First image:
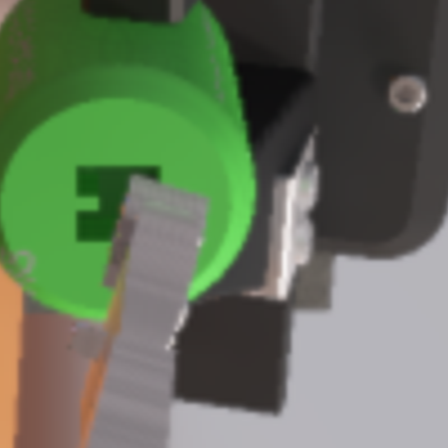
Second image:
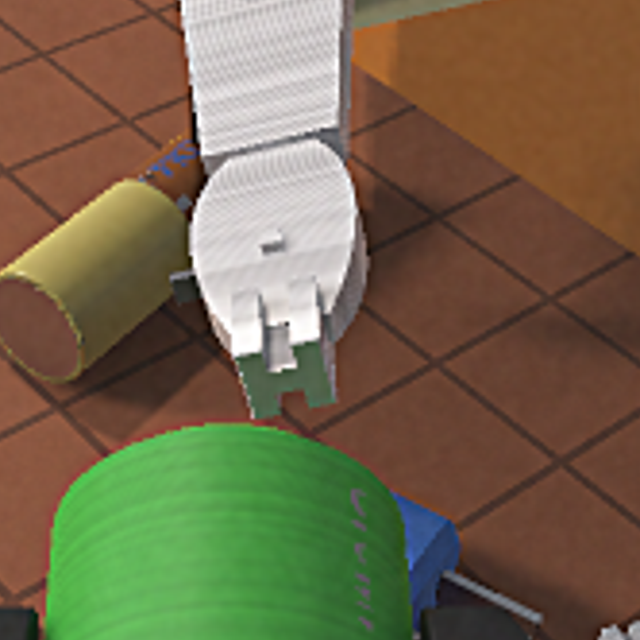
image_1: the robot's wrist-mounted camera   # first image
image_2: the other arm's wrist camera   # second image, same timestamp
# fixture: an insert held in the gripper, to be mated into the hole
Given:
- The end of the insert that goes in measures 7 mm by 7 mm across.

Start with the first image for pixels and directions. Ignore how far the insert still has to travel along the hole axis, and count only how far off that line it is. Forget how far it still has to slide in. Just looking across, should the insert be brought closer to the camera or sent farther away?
farther away

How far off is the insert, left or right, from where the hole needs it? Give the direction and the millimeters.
3.8 mm right

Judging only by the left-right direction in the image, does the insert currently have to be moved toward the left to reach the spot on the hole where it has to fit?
Yes

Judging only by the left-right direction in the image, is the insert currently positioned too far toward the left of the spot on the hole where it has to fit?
No

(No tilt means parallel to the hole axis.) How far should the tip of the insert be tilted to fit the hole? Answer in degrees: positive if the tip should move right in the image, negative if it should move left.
-7.9°

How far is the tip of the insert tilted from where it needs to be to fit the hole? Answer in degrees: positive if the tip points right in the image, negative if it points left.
+7.9°

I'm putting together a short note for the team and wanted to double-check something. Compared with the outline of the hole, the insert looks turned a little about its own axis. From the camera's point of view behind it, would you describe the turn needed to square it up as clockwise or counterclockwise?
Counterclockwise

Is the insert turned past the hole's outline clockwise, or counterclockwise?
clockwise
